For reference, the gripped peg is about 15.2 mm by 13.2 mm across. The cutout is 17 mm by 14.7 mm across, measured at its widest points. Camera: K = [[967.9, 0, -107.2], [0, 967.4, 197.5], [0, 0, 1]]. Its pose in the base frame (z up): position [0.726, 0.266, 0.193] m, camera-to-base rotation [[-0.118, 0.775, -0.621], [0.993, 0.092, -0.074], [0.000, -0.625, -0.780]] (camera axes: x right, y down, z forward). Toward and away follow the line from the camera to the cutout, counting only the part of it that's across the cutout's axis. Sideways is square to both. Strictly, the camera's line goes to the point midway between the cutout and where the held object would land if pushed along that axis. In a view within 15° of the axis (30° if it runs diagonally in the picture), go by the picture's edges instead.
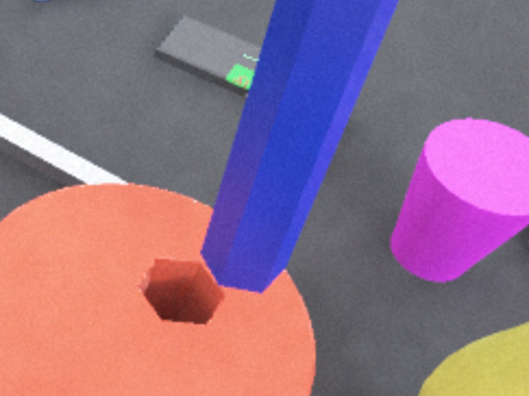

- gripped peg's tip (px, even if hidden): (241, 263)
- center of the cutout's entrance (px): (181, 290)
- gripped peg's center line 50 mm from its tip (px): (312, 64)
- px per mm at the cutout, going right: 5.3
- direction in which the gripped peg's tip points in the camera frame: [0.07, 0.63, 0.77]
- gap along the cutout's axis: 1.17 cm
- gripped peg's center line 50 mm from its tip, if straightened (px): (337, 66)
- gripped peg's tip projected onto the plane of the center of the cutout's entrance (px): (224, 297)
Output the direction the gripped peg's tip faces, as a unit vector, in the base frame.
[0.00, 0.07, -1.00]
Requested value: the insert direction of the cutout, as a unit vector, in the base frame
[0.00, 0.00, -1.00]
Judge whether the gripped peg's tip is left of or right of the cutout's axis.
right
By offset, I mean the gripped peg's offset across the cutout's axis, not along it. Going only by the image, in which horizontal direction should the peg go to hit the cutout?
Leftward
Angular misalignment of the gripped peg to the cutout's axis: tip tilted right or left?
right
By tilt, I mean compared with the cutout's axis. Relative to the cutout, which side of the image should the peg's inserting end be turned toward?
Left
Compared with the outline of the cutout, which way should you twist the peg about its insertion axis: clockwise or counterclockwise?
Twist it counterclockwise.
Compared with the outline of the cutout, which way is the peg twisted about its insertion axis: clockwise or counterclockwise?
It's twisted clockwise.
